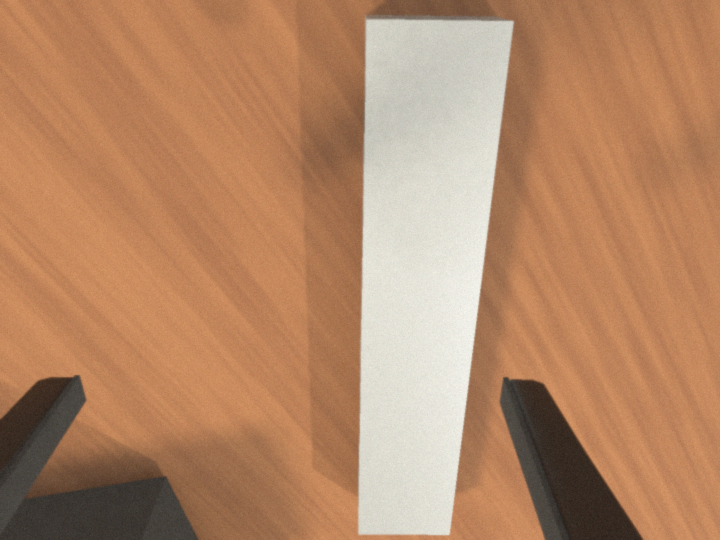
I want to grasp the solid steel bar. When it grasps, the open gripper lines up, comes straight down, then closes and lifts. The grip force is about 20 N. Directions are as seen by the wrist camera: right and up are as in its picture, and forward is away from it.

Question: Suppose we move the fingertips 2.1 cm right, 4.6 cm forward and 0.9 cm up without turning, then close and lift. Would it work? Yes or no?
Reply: Yes

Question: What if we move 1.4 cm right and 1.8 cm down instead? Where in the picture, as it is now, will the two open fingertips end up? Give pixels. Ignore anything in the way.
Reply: [166, 490] and [582, 492]

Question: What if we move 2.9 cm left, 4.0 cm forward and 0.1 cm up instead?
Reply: [46, 347] and [340, 349]

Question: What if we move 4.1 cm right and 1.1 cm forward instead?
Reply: [327, 375] and [702, 377]

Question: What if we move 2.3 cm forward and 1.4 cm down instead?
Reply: [137, 432] and [473, 434]

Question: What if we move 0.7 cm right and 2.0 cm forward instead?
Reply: [166, 367] and [513, 369]

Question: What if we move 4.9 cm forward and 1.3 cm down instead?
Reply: [176, 397] and [453, 399]
